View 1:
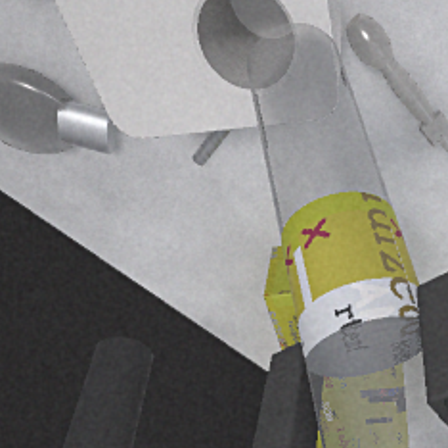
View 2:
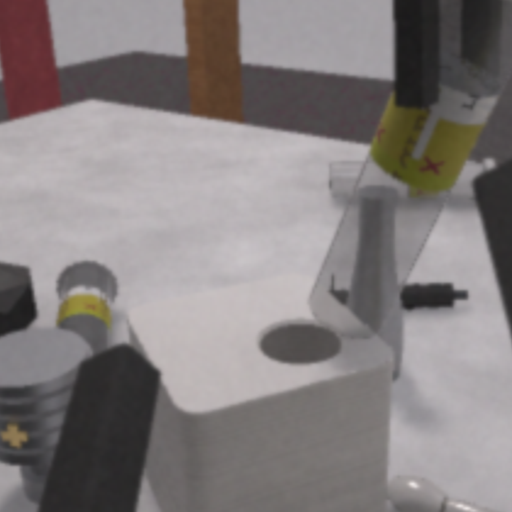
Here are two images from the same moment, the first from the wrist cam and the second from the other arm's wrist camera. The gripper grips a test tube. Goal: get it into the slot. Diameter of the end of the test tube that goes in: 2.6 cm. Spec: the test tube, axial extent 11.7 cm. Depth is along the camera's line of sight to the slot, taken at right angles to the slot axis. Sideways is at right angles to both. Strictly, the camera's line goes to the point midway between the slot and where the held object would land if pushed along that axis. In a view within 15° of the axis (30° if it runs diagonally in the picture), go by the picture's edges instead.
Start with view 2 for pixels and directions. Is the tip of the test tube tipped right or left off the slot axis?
left
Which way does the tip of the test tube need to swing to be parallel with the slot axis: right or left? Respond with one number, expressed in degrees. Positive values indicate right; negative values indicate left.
18
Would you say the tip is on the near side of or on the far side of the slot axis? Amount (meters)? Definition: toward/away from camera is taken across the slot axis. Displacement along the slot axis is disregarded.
0.002 m to the far side
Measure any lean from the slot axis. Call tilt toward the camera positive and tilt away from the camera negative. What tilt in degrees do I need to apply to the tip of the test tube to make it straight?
+12°
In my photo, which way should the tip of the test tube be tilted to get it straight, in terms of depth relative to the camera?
Toward the camera
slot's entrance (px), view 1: (245, 41)
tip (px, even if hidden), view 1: (294, 67)
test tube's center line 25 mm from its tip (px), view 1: (311, 130)
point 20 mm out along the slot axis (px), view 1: (233, 66)
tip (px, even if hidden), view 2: (345, 313)
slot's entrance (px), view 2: (300, 340)
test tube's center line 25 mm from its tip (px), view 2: (372, 254)
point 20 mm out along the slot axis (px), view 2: (300, 286)
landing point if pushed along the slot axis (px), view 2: (345, 338)
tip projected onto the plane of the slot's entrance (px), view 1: (297, 56)
